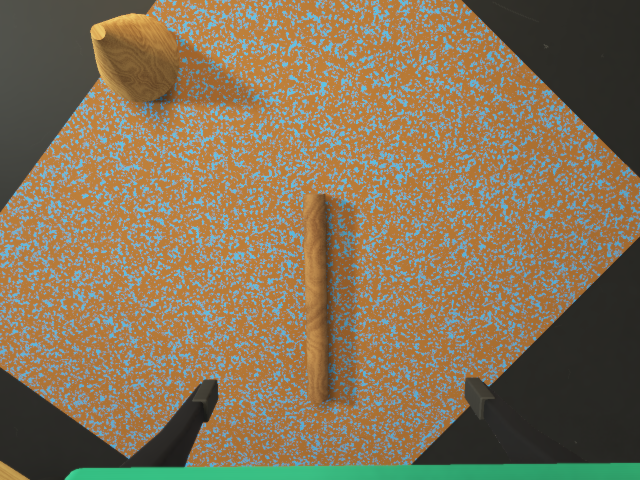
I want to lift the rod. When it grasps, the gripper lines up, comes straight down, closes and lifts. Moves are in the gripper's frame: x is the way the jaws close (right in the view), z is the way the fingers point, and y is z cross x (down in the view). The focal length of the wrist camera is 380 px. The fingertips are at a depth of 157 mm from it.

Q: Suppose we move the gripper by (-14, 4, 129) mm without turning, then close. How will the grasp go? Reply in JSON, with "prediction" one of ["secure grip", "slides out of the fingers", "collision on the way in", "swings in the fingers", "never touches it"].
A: {"prediction": "secure grip"}
